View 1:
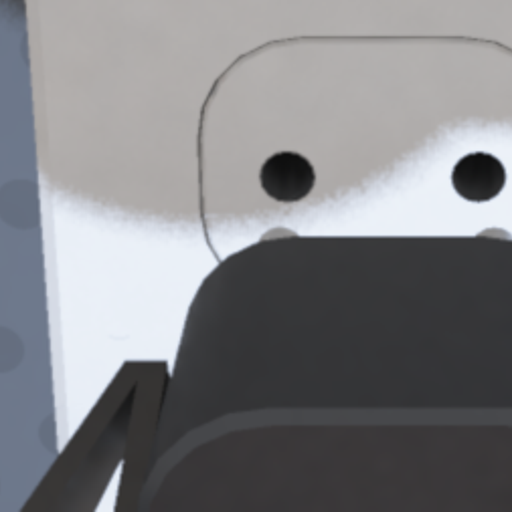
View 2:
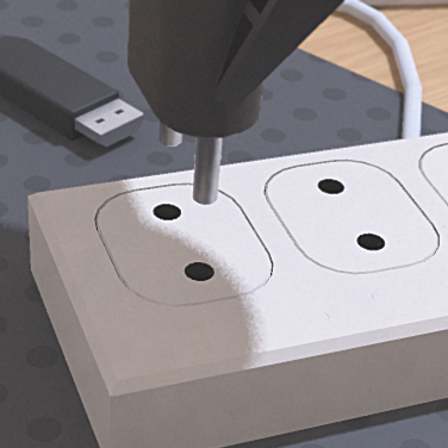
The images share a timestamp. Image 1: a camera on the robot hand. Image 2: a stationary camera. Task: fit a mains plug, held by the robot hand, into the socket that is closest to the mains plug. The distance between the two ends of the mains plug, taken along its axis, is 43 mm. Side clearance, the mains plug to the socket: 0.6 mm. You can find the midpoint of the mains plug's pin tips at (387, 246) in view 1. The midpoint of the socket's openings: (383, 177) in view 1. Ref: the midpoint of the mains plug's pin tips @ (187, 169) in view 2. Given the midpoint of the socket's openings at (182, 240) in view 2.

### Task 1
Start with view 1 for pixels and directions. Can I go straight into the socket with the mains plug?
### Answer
Yes. It's lined up and straight, so push it straight in.
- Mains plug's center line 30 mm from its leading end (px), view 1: (388, 430)
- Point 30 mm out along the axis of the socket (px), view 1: (382, 321)
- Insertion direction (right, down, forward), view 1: [0.00, -0.30, 0.96]
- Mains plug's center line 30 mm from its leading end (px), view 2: (196, 16)
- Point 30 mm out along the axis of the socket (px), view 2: (191, 102)
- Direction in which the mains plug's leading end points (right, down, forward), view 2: [-0.07, 0.74, 0.67]
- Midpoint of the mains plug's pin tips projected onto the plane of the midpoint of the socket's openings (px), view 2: (182, 239)
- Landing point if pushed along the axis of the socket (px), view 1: (387, 178)
